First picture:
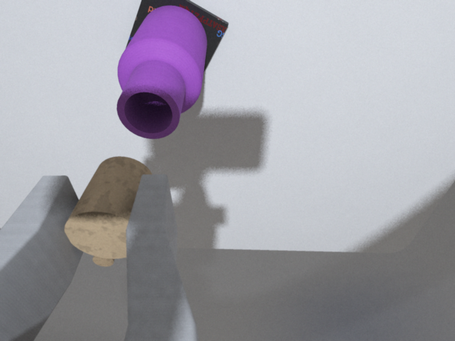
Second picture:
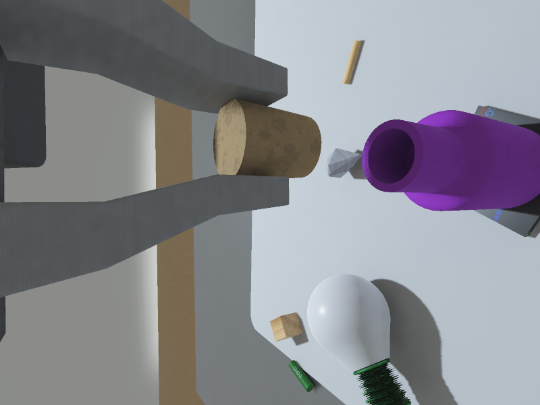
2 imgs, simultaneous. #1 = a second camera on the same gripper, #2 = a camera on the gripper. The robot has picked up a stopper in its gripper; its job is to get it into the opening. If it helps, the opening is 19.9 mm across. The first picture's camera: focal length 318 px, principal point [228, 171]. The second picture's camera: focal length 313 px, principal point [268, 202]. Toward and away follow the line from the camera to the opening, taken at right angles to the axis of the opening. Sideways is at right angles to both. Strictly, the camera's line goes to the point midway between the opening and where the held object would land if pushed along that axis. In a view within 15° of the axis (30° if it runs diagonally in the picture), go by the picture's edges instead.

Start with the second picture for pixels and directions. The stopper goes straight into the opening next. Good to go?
Yes. It's lined up and straight, so slide it straight in.
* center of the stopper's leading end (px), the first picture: [125, 177]
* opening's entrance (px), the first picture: [148, 113]
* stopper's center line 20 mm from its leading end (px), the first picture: [108, 226]
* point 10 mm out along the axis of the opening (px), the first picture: [143, 126]
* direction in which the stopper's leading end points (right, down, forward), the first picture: [0.00, -0.66, 0.75]
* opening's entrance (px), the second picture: [389, 156]
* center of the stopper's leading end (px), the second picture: [301, 147]
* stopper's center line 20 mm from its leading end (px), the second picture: [240, 141]
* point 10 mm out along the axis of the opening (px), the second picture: [370, 154]
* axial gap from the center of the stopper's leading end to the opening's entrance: 39.9 mm
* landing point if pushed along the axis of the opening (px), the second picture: [389, 156]
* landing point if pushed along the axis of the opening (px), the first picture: [148, 113]
